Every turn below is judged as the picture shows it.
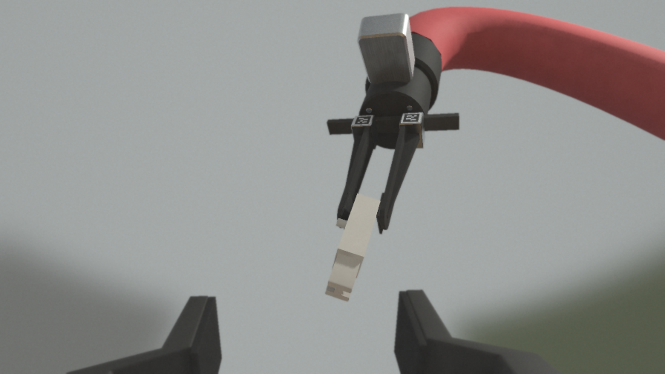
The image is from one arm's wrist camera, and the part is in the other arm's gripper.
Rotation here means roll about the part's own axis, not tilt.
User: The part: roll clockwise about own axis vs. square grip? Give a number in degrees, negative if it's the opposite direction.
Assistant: +22
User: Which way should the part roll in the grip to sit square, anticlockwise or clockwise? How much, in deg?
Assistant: 22 degrees anticlockwise
